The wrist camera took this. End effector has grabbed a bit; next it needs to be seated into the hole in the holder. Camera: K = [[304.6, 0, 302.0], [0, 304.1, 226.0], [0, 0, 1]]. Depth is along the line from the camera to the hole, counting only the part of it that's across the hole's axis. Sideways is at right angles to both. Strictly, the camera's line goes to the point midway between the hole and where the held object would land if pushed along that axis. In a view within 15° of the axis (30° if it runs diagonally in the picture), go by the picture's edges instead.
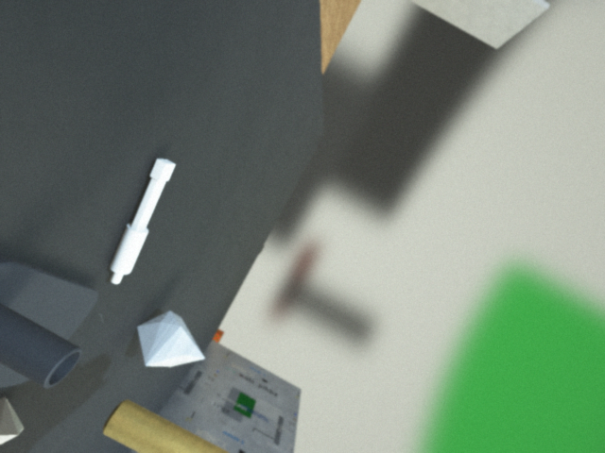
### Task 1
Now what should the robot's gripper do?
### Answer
Shift the bit 4 mm up in the image and 5 mm towards the camera. Then slide it straight in.
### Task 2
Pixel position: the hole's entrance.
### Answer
(65, 367)
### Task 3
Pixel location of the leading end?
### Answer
(113, 414)
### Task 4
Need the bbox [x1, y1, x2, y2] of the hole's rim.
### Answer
[48, 351, 79, 384]
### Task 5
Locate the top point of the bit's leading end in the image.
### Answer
(122, 401)
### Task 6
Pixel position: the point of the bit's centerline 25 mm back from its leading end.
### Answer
(179, 449)
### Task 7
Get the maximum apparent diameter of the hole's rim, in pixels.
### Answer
44 px
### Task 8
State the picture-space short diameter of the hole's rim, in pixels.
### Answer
12 px
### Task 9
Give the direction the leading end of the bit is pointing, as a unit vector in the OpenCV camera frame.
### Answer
[-0.88, -0.47, -0.01]
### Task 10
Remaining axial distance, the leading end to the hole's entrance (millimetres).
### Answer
21 mm
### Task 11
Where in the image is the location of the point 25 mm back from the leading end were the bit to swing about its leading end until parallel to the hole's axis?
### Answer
(178, 451)
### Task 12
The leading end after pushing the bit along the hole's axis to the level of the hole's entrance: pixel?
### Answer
(57, 383)
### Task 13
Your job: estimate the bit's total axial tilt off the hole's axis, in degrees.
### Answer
1 degree
